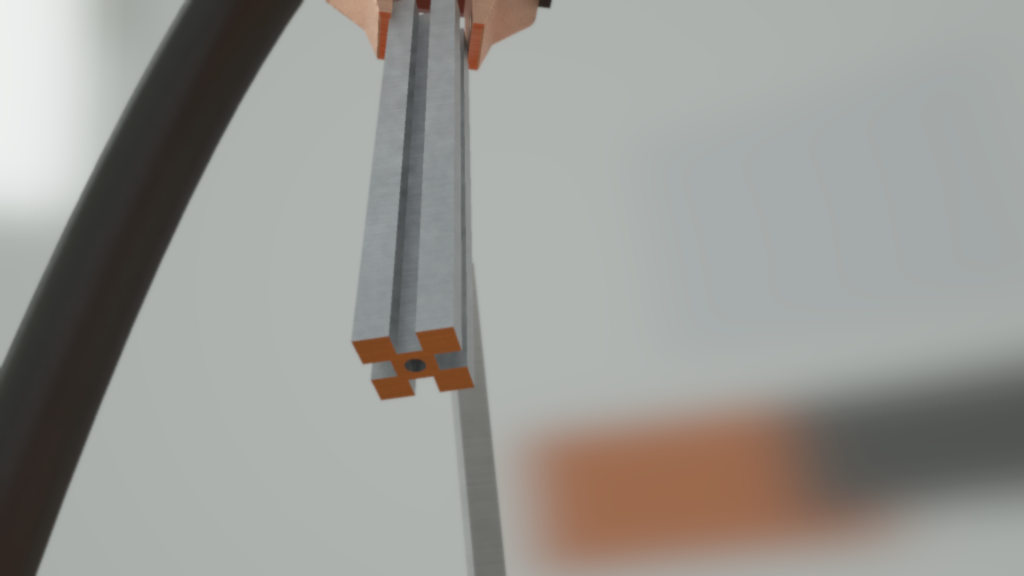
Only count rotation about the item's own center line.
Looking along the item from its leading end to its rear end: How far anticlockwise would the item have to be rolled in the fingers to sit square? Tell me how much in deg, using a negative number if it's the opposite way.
-19
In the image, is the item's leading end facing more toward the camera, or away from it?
Toward
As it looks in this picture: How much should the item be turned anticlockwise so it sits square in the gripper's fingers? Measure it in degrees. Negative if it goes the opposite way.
-19
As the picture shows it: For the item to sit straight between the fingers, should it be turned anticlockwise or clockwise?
Clockwise
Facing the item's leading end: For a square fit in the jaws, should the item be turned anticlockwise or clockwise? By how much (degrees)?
19° clockwise
